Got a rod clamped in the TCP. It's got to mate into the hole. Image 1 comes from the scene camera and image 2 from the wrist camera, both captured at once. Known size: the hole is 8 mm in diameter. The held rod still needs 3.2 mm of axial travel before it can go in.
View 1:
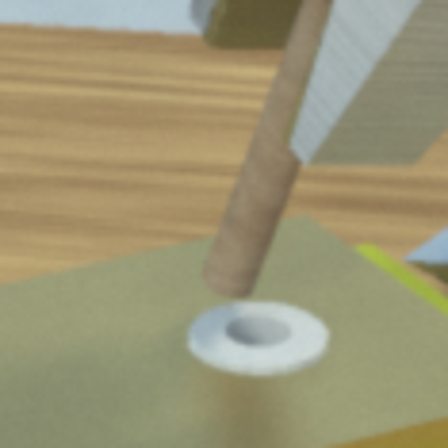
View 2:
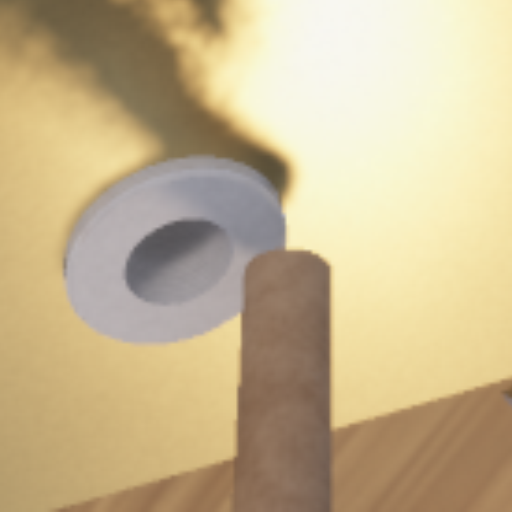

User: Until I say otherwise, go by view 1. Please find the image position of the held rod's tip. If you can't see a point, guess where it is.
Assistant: (227, 282)
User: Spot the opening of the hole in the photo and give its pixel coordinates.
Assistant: (258, 331)
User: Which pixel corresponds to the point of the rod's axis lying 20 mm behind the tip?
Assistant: (278, 147)
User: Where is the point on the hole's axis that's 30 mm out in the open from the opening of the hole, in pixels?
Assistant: (259, 100)
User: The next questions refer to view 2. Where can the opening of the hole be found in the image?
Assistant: (179, 262)
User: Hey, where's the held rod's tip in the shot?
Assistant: (288, 273)
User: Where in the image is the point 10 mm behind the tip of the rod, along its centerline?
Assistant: (284, 422)
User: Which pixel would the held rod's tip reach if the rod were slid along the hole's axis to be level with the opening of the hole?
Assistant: (279, 237)
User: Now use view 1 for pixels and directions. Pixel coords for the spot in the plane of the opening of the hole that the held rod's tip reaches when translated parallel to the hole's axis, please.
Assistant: (227, 305)
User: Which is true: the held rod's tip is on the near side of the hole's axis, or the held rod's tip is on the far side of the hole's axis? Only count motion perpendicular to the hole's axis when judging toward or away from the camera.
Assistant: far side
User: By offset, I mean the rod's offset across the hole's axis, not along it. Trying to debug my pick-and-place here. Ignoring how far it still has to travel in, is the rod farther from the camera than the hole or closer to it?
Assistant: Farther
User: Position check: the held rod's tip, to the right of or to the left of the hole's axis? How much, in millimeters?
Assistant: left, 3.7 mm
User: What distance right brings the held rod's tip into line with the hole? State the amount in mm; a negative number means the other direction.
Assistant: 3.7
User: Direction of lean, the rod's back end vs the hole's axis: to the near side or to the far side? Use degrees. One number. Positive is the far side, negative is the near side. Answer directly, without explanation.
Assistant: -6.9
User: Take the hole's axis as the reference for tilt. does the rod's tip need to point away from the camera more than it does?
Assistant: no
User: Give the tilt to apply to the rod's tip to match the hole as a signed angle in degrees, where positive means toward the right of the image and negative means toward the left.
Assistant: +17.0°
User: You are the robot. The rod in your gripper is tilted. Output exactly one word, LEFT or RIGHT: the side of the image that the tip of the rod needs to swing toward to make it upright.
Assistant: RIGHT
